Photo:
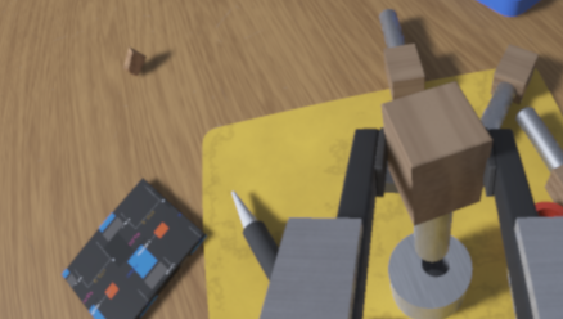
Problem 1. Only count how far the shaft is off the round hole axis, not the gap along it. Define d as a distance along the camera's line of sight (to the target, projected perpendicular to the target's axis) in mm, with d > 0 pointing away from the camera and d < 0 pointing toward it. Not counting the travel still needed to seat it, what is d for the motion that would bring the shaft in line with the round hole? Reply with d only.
7.3
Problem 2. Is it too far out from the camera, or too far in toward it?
Too far in toward the camera, 7.3 mm.
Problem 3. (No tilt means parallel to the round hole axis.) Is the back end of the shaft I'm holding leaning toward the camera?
No.
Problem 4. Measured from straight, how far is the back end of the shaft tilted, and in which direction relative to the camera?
2°, away from the camera
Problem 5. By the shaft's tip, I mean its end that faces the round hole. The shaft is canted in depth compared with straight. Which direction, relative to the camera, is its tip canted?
Toward the camera
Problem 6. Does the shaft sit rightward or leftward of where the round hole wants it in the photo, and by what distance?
Leftward, 2.8 mm
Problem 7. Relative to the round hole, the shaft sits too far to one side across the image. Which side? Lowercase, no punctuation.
left
